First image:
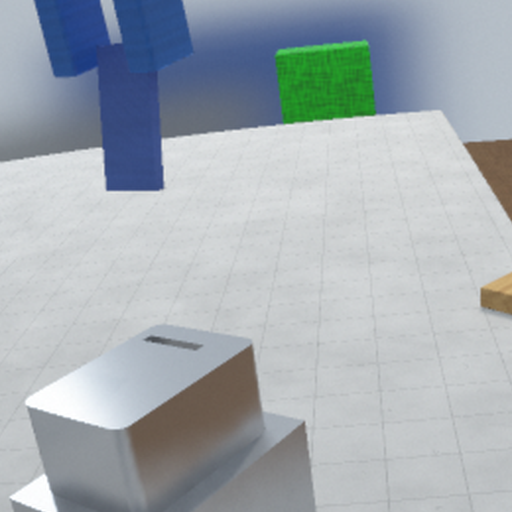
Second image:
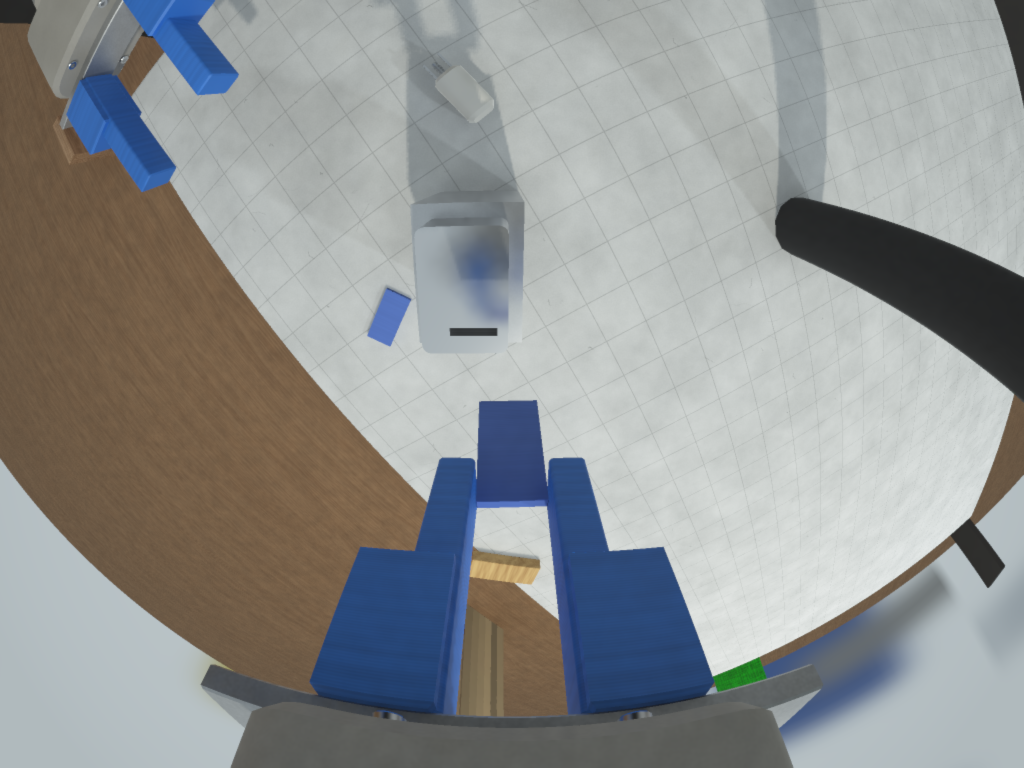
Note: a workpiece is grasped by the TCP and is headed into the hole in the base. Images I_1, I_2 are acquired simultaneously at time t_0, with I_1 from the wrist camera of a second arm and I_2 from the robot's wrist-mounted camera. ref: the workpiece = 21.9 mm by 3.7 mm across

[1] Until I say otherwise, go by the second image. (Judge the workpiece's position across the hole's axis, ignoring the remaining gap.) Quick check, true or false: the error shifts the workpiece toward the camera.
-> False
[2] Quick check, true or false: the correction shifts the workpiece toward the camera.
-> True
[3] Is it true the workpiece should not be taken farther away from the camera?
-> Yes
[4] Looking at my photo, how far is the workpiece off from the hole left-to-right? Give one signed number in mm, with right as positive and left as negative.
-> +16.6 mm
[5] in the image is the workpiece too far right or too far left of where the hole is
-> too far right
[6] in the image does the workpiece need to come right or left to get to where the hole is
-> left
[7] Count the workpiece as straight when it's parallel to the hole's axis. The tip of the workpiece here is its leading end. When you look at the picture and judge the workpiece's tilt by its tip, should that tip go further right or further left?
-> The tip should go further right.
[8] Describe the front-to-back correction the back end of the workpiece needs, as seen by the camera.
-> Leaning toward the camera
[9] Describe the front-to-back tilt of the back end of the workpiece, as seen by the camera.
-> Leaning away from the camera
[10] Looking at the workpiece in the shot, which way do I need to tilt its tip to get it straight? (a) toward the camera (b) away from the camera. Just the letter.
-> b
